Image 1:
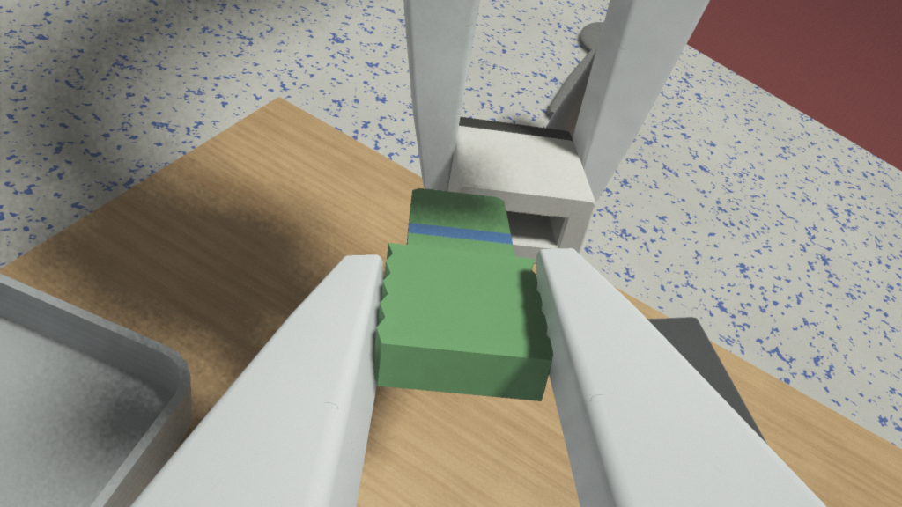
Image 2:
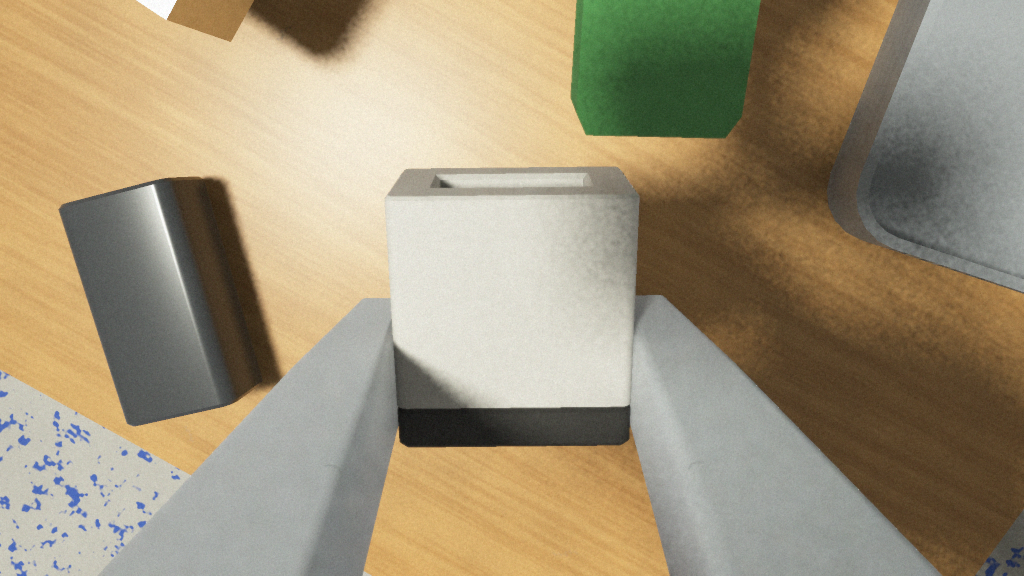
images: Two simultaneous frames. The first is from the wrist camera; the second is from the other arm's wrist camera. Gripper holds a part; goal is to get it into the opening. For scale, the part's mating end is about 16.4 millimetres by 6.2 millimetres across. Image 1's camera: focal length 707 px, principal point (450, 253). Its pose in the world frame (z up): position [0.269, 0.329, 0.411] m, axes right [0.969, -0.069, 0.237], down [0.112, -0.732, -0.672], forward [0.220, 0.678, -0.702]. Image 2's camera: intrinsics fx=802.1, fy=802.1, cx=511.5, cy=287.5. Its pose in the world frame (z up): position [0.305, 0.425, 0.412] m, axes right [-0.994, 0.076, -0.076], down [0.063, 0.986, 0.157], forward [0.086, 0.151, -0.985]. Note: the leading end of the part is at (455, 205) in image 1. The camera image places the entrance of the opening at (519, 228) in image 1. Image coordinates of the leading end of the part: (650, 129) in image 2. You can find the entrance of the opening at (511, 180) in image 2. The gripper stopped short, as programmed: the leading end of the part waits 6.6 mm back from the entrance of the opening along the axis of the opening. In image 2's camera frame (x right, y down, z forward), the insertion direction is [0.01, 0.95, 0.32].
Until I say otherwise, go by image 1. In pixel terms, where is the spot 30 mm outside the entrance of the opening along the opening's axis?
(540, 332)

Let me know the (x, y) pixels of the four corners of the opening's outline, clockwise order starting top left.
(480, 209), (565, 219), (557, 247), (474, 237)

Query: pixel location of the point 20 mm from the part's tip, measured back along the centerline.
(458, 259)

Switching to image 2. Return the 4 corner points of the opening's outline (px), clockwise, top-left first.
(440, 175), (583, 173), (588, 185), (435, 187)

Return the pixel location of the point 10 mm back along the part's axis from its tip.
(662, 29)

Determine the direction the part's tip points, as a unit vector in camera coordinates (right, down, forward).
[-0.03, 0.89, 0.45]

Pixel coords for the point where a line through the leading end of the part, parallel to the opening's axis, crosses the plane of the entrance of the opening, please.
(648, 193)

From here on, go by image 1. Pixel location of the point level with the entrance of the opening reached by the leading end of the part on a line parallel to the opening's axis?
(454, 186)

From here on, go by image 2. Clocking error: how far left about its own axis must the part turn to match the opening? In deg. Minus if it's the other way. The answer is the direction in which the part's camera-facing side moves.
1

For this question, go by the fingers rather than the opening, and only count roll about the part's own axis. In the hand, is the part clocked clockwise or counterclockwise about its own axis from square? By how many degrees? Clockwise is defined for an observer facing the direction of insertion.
9° clockwise

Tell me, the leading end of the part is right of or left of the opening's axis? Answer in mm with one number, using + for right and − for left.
15.0

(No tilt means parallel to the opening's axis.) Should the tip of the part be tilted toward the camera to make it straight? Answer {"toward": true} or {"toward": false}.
{"toward": true}

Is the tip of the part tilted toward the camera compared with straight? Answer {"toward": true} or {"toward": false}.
{"toward": false}

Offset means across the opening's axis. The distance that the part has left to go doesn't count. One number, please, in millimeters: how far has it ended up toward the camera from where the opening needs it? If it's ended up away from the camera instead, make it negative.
+6.5 mm

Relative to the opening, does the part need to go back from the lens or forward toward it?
Back from the lens, 6.5 mm.
